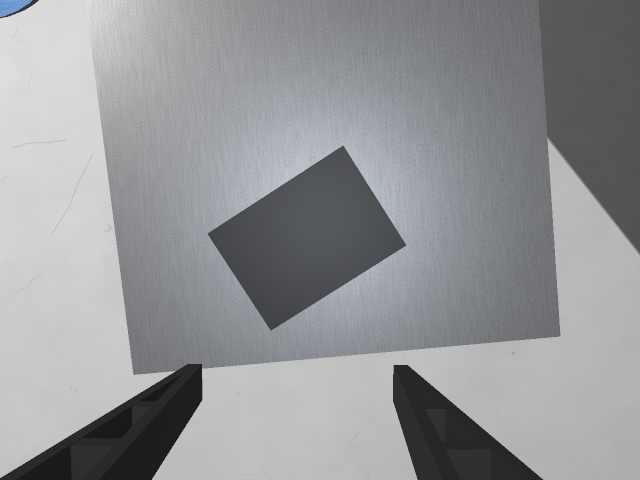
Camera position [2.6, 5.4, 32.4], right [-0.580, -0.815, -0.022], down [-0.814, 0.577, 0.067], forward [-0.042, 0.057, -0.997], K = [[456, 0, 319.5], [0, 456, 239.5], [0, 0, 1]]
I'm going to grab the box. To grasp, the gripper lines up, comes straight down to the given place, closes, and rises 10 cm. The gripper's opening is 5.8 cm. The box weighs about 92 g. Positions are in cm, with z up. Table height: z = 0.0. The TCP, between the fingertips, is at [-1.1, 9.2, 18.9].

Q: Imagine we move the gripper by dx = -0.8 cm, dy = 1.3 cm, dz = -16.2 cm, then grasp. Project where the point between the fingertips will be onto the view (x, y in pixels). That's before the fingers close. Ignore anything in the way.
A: [306, 309]

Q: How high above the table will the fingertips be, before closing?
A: 2.8 cm

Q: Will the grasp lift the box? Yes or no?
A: No
